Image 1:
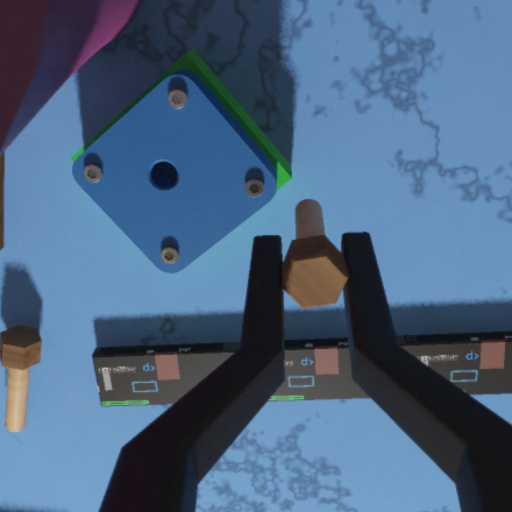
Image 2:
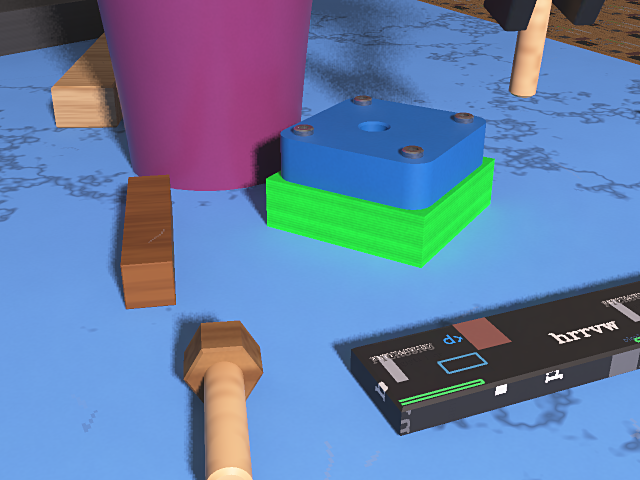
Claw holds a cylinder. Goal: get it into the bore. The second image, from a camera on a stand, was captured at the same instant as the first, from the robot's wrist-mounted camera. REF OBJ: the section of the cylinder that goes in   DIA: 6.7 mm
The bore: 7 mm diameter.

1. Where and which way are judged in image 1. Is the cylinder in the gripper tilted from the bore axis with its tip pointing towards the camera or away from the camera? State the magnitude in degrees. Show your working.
If it were straight, the cylinder would be seen about 19° from end-on
It's seen about 24° from end-on
Its rear end leans 24 - 19 = 5° away from the camera, so its tip points towards the camera
Answer: 5° towards
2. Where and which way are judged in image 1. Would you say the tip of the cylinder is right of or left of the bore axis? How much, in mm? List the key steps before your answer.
Tip at (308, 210), bore at (163, 175)
Gap along the axis ≈ 6.7 mm
Pushed straight in, it lands at (307, 201)
Its miss has a component of 145.9 px right
Scale that way ≈ 3.92 px/mm
Offset = 145.9 / 3.92 = 37.2 mm
Answer: 37.2 mm right
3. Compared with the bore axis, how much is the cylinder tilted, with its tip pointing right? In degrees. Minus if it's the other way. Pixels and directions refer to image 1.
-2
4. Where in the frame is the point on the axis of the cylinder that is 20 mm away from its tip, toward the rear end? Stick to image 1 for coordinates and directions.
(311, 246)
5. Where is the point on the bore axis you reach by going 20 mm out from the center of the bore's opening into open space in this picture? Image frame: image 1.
(148, 198)
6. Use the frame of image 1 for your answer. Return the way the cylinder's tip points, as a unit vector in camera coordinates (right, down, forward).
[0.05, -0.43, 0.90]
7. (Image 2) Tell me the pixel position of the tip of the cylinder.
(521, 94)
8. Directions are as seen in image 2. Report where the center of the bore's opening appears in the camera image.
(374, 126)
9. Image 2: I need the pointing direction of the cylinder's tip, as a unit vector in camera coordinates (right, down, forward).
[-0.03, 0.86, 0.51]
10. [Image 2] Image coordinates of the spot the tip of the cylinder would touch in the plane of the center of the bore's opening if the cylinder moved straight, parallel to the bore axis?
(518, 120)
